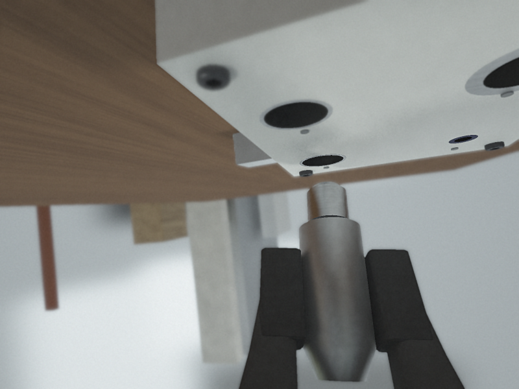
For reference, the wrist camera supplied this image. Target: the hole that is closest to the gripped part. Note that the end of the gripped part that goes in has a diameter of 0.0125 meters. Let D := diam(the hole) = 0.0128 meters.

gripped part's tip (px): (325, 188)
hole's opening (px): (322, 160)
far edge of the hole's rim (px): (323, 165)
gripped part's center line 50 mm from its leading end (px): (339, 365)
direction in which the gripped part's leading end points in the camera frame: [0.02, -0.89, 0.46]
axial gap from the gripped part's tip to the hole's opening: 8.3 mm
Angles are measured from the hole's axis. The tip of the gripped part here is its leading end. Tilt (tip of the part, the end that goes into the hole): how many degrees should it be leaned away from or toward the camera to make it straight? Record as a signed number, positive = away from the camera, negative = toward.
-19°
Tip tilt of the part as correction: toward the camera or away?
As correction, the tip should be tilted 19° toward the camera.
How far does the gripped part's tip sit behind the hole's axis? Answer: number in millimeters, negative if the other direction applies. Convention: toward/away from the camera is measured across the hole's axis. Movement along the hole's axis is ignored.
3.1
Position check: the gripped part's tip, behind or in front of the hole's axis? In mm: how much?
behind, 3.1 mm
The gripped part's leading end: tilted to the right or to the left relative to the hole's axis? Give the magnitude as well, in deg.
right, 1 deg
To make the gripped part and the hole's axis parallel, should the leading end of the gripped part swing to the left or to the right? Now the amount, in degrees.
left, 1 deg
